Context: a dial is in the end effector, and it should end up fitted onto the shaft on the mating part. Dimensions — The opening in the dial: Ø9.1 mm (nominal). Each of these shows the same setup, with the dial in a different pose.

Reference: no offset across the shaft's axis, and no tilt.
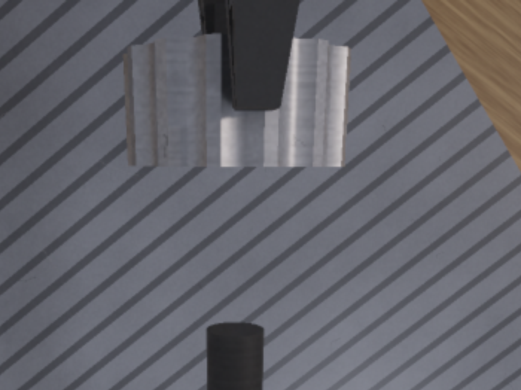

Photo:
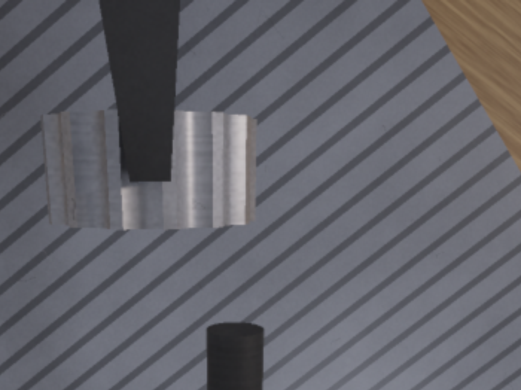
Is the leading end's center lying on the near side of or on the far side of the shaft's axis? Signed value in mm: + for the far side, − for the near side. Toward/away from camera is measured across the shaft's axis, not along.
3.4
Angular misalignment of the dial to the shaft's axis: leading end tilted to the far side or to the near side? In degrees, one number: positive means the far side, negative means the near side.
0
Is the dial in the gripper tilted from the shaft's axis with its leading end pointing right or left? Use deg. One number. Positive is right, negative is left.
0
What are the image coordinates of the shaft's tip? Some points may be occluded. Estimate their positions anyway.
[235, 329]

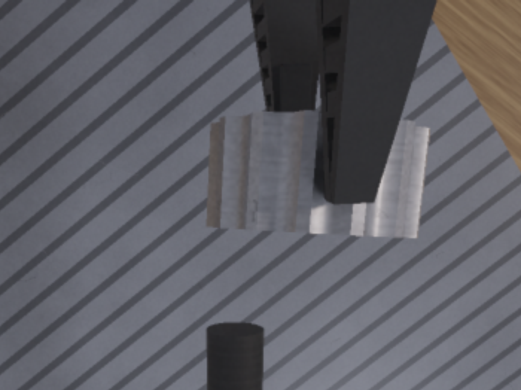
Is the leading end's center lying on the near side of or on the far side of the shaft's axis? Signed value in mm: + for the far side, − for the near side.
1.1
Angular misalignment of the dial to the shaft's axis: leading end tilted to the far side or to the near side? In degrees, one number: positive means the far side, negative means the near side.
-5
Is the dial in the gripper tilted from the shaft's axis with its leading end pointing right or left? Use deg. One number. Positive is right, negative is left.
-2
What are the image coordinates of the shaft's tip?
[235, 329]

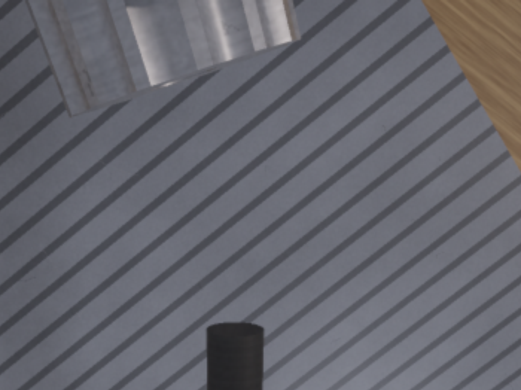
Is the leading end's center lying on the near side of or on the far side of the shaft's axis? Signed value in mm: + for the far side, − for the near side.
-6.6
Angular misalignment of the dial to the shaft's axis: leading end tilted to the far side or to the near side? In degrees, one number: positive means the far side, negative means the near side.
6
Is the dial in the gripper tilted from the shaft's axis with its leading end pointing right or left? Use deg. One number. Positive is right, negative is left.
17
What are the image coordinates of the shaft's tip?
[235, 329]

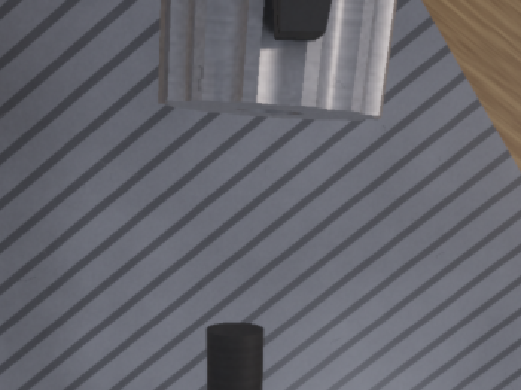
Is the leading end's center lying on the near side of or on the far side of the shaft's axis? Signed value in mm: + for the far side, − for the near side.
-0.4
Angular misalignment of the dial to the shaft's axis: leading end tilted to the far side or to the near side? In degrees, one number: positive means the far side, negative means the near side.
1
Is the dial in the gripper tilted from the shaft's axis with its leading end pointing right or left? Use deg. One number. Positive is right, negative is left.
-4
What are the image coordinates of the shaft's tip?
[235, 329]

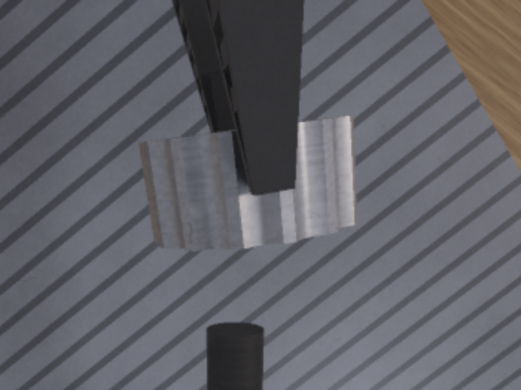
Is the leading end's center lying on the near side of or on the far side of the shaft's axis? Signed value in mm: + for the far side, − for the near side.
2.7
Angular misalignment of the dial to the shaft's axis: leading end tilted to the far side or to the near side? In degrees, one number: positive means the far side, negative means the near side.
3
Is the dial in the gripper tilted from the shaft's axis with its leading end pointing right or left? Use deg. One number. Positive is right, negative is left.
7
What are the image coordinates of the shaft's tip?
[235, 329]

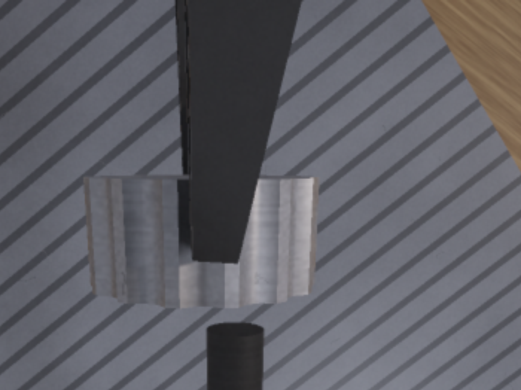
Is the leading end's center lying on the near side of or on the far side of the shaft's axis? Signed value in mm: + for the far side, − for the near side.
-7.6
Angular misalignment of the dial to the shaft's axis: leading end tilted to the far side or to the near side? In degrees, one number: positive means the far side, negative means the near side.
0
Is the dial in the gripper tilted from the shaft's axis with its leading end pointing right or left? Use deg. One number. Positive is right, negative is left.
0
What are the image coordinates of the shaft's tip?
[235, 329]

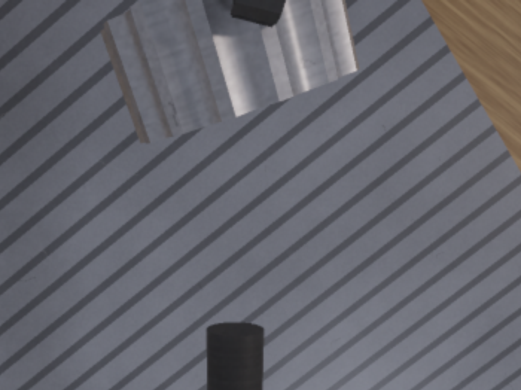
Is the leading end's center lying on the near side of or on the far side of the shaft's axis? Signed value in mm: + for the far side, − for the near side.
-2.1
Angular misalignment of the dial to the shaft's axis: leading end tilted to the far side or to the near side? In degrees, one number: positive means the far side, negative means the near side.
7
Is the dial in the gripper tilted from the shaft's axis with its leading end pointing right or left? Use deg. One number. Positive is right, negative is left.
18
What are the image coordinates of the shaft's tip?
[235, 329]
